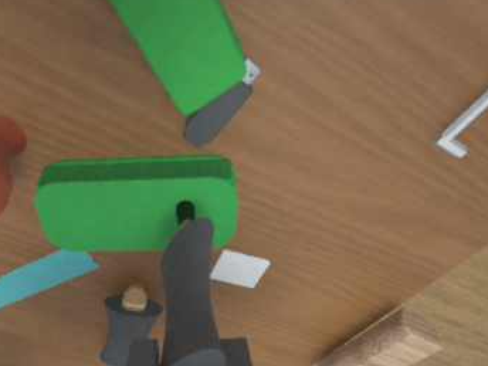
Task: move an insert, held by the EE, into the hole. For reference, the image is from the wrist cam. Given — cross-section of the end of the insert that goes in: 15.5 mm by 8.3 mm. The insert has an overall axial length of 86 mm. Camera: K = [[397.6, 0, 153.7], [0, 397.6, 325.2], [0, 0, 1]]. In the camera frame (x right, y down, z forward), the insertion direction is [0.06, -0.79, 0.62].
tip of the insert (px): (185, 224)
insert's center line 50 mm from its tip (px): (186, 302)
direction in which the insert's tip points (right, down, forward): [0.04, -0.79, 0.62]
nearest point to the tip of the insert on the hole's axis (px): (185, 220)

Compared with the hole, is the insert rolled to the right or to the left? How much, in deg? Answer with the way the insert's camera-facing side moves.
right, 28 degrees

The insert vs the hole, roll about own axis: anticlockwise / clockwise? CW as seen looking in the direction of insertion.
clockwise

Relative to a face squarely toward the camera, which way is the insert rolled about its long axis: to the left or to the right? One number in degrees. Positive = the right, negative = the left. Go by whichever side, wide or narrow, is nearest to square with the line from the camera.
+28

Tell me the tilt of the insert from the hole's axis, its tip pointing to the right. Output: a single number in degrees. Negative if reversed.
-1

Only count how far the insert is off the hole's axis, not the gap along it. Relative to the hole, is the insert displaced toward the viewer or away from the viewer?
Away from the viewer

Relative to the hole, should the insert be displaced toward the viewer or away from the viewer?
Toward the viewer
